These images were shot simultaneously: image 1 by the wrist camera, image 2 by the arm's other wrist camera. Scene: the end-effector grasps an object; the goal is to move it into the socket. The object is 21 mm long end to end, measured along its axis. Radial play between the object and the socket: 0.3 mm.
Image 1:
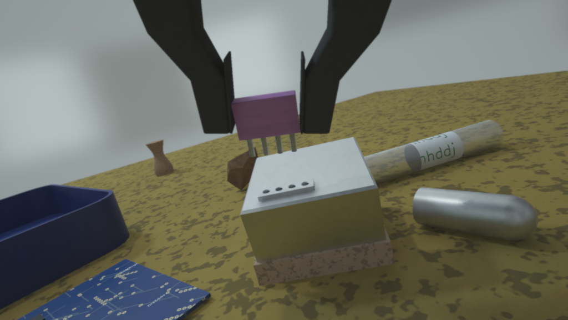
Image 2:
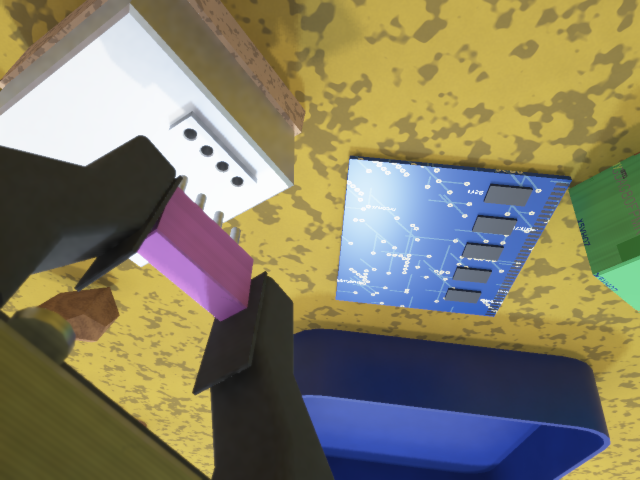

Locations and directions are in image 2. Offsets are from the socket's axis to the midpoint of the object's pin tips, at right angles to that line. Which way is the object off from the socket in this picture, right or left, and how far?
Right, 0.9 mm

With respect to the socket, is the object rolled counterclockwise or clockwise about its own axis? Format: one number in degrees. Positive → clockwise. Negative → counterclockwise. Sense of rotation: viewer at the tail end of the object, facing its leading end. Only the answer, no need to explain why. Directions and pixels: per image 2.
-2

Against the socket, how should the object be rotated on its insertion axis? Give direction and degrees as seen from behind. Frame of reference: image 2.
Clockwise 2°

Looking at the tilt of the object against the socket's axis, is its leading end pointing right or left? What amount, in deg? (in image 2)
3 degrees right

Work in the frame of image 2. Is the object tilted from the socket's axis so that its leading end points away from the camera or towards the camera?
Away

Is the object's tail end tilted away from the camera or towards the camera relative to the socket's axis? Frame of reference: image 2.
Towards
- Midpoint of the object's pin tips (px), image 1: (273, 153)
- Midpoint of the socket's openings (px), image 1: (285, 187)
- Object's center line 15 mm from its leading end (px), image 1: (266, 114)
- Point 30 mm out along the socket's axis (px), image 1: (264, 112)
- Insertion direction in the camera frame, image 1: [0.24, 0.89, 0.38]
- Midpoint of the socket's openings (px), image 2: (214, 159)
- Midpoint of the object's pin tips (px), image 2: (210, 206)
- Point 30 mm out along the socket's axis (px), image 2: (195, 262)
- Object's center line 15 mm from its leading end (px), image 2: (197, 255)
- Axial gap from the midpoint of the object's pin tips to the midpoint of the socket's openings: 14.8 mm
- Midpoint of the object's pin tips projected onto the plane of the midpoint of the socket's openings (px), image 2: (218, 160)
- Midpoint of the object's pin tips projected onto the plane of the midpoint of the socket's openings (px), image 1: (283, 188)
